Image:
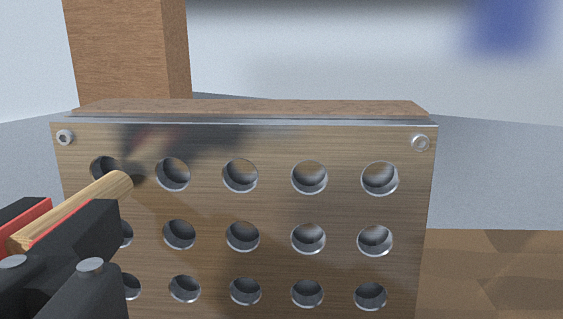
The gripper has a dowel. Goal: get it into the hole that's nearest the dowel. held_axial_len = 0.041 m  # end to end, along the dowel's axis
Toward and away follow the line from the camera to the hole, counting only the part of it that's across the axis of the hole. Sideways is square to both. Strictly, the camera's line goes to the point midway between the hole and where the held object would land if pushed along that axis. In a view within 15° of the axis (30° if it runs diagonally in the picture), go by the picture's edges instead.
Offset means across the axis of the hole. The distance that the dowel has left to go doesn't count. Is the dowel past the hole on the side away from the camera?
No
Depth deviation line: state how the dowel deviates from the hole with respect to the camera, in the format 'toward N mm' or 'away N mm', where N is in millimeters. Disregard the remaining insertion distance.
toward 4 mm
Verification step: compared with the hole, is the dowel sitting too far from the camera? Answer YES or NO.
NO
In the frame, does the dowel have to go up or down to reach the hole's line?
It has to go up in the frame.
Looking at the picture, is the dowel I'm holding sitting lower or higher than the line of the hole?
lower
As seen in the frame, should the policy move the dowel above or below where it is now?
Above
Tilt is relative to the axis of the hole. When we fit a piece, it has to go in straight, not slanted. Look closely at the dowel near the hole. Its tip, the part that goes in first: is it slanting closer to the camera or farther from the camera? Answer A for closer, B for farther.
A
